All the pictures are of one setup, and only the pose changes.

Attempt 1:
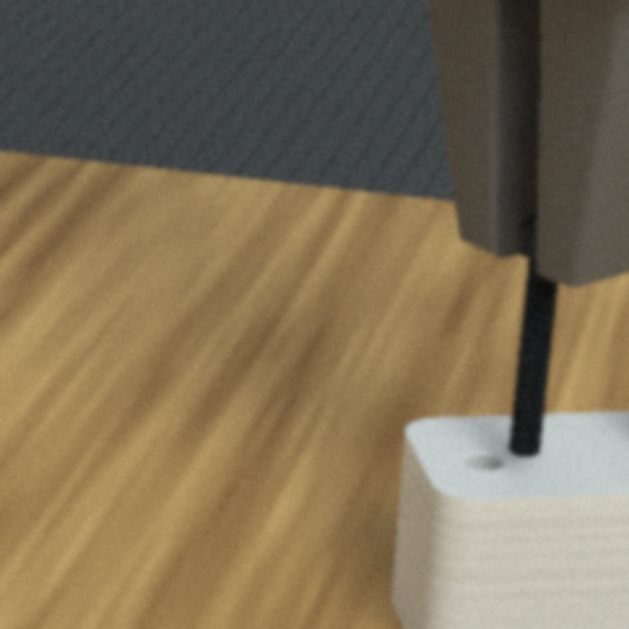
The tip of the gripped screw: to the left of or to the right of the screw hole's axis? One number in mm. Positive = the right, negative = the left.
4.6

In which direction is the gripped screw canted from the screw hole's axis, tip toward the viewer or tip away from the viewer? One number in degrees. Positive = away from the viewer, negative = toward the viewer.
0

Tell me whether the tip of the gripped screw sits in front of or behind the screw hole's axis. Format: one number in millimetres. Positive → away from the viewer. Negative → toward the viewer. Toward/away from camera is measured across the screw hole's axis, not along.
-1.0

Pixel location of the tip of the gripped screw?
(524, 451)

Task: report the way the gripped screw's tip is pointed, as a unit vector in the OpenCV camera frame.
[-0.01, 0.88, 0.47]

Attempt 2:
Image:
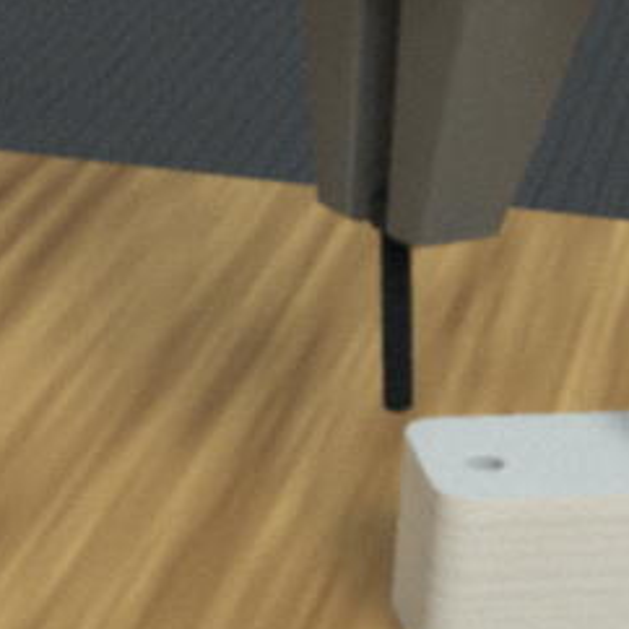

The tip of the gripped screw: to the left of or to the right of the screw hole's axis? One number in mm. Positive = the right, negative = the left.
-11.0

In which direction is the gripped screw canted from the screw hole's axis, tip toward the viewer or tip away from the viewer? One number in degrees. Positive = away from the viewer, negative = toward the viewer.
4

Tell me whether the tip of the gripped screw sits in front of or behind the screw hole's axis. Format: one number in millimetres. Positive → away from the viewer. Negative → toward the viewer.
13.4

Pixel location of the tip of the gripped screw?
(398, 406)

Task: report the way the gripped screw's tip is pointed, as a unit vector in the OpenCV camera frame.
[0.08, 0.85, 0.53]

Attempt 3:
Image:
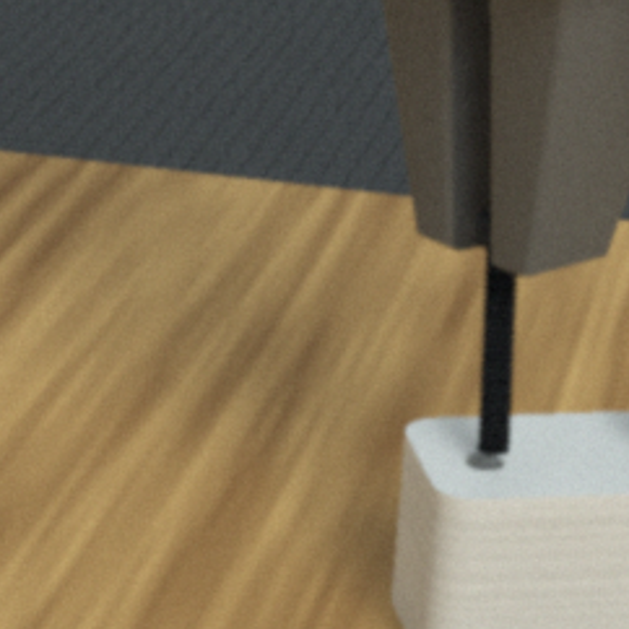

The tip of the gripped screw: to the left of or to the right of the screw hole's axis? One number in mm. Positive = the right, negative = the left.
1.0

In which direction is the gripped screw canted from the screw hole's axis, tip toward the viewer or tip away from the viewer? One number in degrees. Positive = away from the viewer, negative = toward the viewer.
-7

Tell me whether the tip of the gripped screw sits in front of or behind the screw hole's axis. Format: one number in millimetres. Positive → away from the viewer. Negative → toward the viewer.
-0.8

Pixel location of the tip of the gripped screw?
(493, 451)

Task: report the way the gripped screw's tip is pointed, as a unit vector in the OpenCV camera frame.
[0.02, 0.94, 0.35]

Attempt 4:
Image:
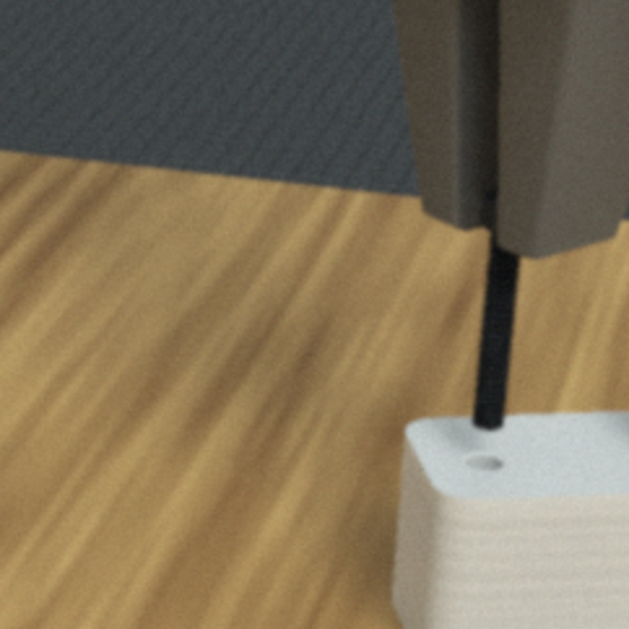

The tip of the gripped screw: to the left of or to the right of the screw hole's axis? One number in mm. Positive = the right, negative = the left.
0.0

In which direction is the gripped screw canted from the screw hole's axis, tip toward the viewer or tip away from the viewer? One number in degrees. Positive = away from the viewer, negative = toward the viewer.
0

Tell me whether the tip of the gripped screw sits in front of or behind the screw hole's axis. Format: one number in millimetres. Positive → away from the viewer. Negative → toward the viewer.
0.0

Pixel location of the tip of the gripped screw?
(487, 424)

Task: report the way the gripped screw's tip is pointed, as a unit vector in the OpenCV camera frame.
[-0.01, 0.88, 0.47]

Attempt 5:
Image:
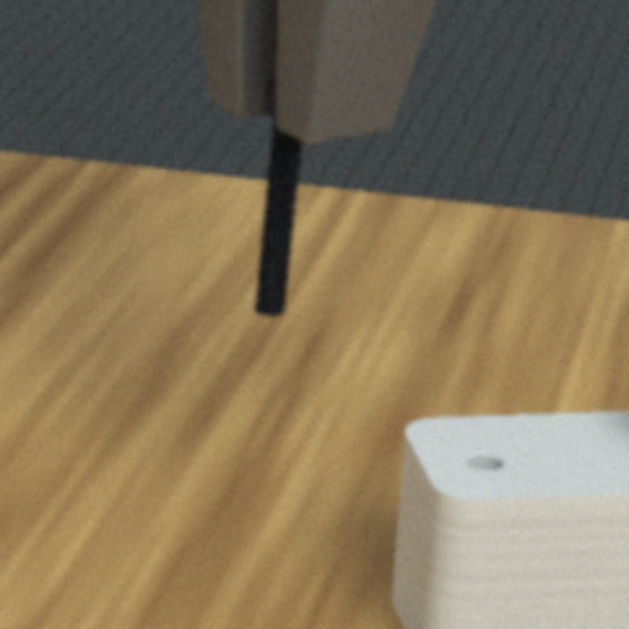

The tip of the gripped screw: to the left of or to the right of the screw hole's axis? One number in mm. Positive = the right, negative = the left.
-27.2

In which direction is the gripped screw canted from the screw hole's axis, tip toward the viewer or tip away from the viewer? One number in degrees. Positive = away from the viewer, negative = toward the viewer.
-2

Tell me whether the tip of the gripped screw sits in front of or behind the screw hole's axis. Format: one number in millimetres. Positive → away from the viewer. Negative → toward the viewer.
11.9

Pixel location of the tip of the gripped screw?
(269, 311)

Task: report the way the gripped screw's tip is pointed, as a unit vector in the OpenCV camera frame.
[-0.06, 0.89, 0.45]

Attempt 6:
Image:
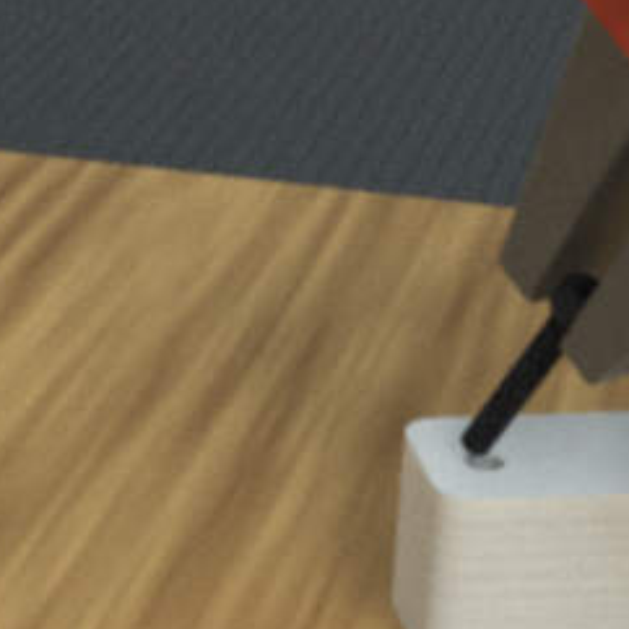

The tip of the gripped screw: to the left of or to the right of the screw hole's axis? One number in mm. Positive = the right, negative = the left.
-1.3

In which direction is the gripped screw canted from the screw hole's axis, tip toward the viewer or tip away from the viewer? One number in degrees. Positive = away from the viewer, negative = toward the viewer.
22

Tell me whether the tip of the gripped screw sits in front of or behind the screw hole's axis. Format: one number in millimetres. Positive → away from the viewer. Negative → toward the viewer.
1.1

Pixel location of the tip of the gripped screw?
(474, 444)

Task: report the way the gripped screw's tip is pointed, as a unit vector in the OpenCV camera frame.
[-0.32, 0.55, 0.77]

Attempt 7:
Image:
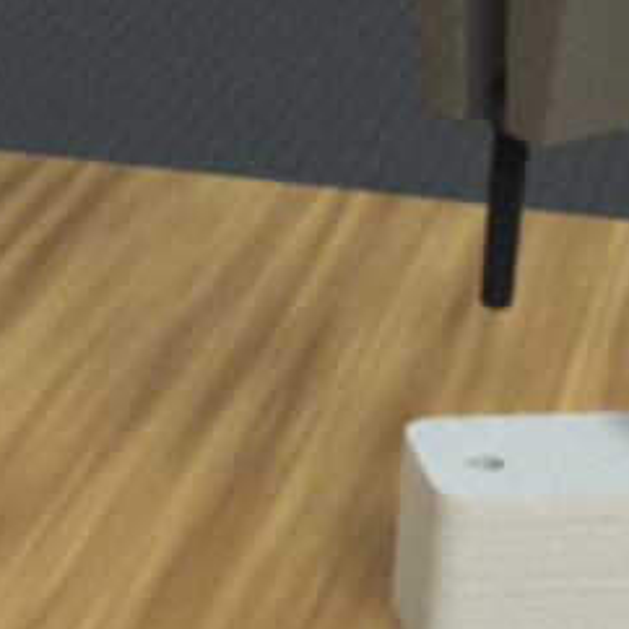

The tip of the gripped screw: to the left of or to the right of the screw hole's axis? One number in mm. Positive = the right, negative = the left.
-0.4

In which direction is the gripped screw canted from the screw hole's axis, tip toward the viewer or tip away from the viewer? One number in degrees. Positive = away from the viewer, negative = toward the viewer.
16

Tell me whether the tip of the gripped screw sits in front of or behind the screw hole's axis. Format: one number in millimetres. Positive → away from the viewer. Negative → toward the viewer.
-1.5

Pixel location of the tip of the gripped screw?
(496, 300)

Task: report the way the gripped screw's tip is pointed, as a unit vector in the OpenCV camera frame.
[0.05, 0.72, 0.69]
